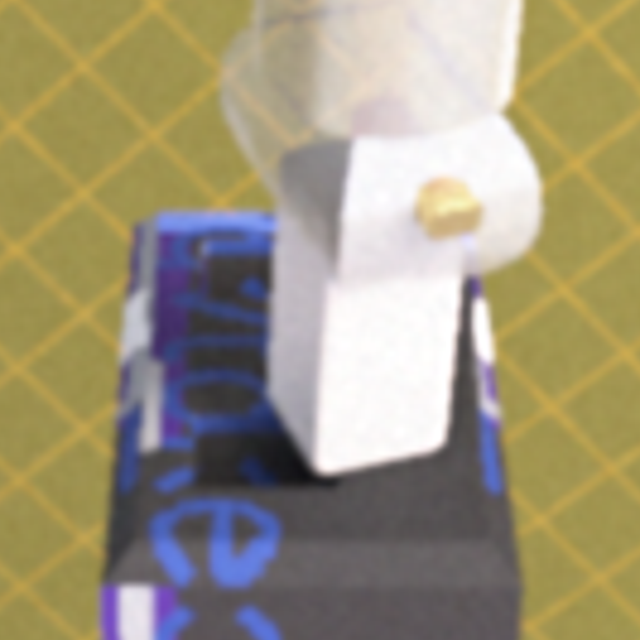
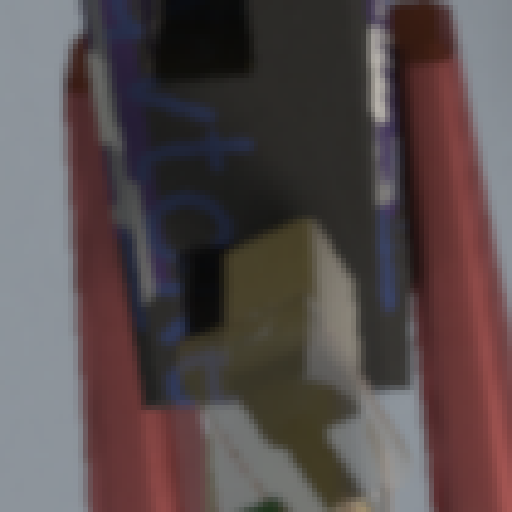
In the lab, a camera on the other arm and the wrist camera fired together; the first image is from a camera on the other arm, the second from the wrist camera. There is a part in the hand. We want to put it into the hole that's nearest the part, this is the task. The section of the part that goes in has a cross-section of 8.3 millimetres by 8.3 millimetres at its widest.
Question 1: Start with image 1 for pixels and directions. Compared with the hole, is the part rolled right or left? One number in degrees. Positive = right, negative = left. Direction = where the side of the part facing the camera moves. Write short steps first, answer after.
Across its leading end, its midline runs from (292, 433) to (415, 406)
Matched to the hole, that would run from (288, 417) to (420, 422)
So it's rolled about 21° right
Answer: 21
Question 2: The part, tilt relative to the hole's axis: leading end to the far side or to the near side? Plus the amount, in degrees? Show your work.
If it were straight, the part would be seen about 60° from end-on
It's seen about 51° from end-on
Its back end leans 60 - 51 = 9° to the near side, so its leading end points to the far side
Answer: Far side, 9°
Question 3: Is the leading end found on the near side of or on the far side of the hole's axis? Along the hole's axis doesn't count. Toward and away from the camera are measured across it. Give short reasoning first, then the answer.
Image 1: leading end at (354, 419), hole at (265, 448)
Image 2: leading end at (289, 268), hole at (229, 291)
Let g be the gap along the axis, d the offset away from image 1's camera, and s the offset to the right in image 1
s ≈ 5.3 mm
In image 1 it looks 1.7 mm out along the axis: 0.86 g + 0.51 d - 0.01 s = 1.7
In image 2 it looks -2.4 mm out along the axis: 0.47 g - 0.87 d - 0.16 s = -2.4
Solving: g = 0.7 mm, d = 2.2 mm
Answer: Far side
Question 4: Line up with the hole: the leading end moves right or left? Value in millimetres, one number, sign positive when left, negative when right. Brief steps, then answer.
Leading end at (354, 419), hole at (265, 448)
Gap along the axis ≈ 0.8 mm
Pushed straight in, it lands at (354, 431)
Its miss has a component of 88.8 px right
Scale that way ≈ 16.87 px/mm
Offset = 88.8 / 16.87 = 5.3 mm
Answer: 5.3
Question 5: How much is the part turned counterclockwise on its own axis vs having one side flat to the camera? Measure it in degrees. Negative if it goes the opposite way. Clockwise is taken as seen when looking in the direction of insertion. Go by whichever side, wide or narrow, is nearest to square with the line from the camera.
25
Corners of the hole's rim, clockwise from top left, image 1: (193, 412), (336, 412), (339, 486), (190, 486)
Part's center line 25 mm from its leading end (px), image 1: (381, 58)
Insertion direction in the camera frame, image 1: [0.00, 0.86, 0.50]
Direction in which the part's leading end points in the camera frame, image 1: [-0.04, 0.78, 0.63]
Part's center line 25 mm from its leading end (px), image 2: (298, 459)
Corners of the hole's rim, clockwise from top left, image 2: (172, 250), (274, 241), (286, 331), (185, 339)
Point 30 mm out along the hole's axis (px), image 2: (211, 478)
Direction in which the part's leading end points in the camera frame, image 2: [-0.03, -0.64, 0.77]
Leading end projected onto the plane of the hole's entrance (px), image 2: (289, 264)
